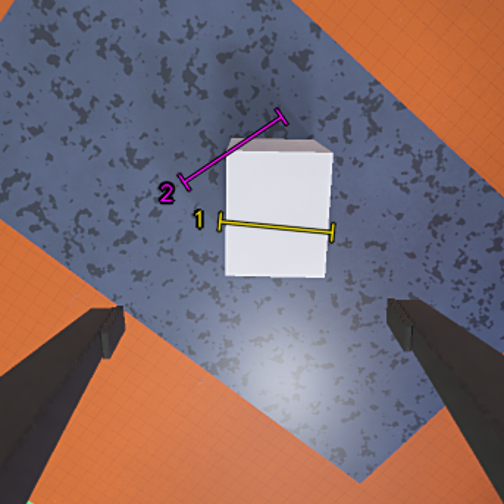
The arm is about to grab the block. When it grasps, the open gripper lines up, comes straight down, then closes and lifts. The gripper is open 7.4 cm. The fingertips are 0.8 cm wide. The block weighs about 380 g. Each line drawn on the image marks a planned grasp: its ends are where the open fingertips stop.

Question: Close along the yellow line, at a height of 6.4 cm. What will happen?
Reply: It's held firmly, and lifts cleanly.
